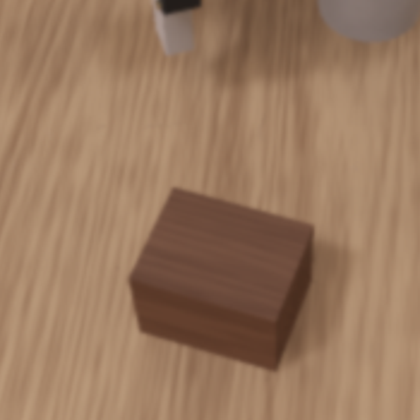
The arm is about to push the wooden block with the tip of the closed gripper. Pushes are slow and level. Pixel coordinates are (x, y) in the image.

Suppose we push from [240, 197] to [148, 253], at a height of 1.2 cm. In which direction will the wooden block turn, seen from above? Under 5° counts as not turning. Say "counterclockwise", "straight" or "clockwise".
counterclockwise
